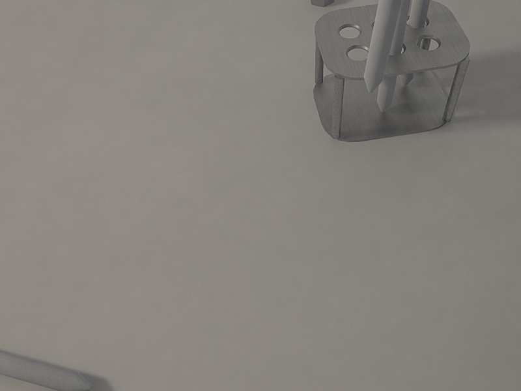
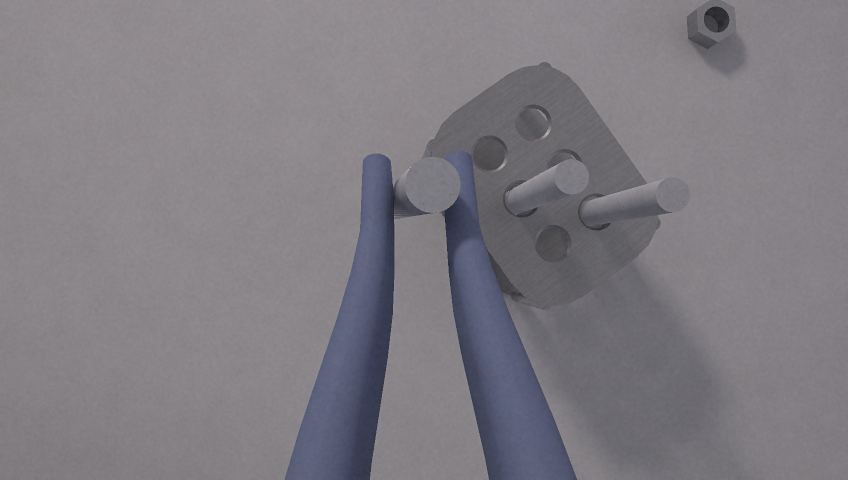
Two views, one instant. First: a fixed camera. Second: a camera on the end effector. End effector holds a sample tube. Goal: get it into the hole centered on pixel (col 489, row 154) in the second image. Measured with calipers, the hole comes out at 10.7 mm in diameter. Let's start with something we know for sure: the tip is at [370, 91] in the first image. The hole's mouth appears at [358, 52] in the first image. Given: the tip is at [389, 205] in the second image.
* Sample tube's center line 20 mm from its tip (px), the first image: [378, 54]
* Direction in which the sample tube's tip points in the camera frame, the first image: [-0.01, 0.62, 0.79]
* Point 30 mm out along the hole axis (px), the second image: [508, 136]
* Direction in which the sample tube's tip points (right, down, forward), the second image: [-0.12, -0.02, 0.99]
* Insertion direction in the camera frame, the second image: [-0.07, 0.03, 1.00]
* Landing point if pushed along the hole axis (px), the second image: [388, 208]
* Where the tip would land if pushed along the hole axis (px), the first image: [368, 104]
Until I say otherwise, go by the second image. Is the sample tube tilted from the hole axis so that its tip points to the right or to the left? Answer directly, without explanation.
Left
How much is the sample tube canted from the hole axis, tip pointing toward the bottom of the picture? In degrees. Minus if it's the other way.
-3
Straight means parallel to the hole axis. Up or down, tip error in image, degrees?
Up 3°
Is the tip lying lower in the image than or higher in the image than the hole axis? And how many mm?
18 mm lower
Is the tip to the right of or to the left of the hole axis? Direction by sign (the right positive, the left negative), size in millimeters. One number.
-33
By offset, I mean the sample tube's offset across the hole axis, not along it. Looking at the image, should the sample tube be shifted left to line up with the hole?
No
